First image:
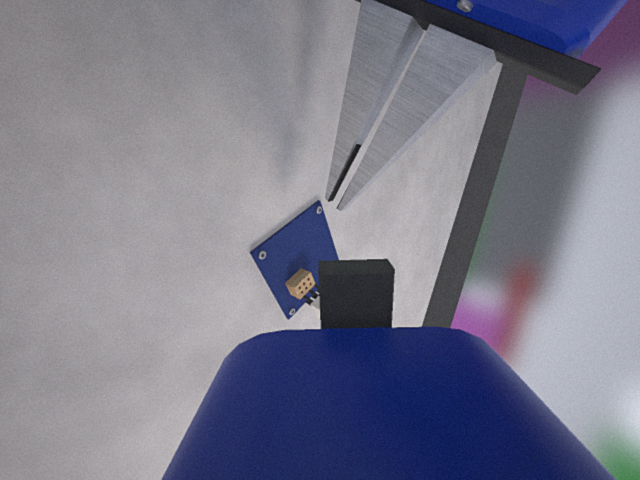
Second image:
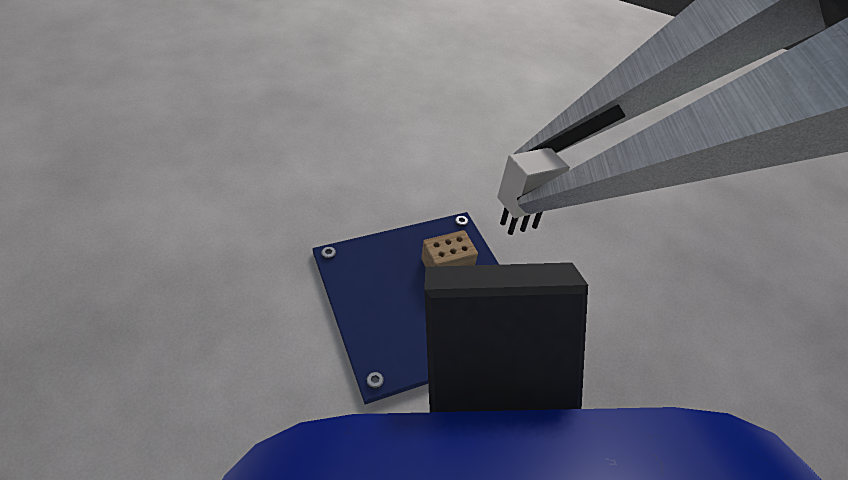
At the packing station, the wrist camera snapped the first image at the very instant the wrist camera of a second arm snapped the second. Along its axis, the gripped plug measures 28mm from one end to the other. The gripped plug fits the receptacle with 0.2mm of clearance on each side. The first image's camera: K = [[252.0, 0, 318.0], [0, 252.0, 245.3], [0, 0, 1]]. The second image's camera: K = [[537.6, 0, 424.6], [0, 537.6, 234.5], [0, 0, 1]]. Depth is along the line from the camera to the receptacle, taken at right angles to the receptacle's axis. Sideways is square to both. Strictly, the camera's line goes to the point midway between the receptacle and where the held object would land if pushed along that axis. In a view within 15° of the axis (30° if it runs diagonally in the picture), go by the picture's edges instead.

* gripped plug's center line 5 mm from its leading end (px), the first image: (316, 296)
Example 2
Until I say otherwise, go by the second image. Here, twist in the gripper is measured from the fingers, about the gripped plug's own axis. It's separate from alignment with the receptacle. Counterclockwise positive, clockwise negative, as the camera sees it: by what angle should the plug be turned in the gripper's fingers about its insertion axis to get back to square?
-25°
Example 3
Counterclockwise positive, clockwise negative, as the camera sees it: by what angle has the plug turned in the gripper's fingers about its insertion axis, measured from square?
25°
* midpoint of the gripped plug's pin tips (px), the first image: (310, 293)
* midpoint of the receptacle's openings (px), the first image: (305, 285)
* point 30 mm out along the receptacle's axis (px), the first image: (334, 299)
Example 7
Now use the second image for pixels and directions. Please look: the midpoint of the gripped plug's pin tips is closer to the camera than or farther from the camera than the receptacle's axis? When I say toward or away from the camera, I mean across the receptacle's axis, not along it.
closer
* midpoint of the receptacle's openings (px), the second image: (450, 246)
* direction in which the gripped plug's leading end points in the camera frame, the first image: [-0.69, -0.29, 0.66]
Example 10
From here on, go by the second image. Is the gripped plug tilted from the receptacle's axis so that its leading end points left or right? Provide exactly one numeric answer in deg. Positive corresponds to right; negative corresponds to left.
0
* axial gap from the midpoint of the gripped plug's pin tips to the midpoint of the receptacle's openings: 27.7 mm
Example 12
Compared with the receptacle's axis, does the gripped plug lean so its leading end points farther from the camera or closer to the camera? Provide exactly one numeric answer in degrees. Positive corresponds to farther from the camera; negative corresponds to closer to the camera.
-4
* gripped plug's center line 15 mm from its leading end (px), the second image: (529, 192)
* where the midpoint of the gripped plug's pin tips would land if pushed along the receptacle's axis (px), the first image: (283, 280)
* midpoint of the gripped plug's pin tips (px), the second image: (518, 225)
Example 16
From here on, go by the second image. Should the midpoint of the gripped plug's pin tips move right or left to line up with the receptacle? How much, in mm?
22.7 mm left
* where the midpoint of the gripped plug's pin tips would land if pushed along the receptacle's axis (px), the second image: (503, 273)
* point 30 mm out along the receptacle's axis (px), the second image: (461, 192)
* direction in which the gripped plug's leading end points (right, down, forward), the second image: [-0.11, 0.72, 0.69]
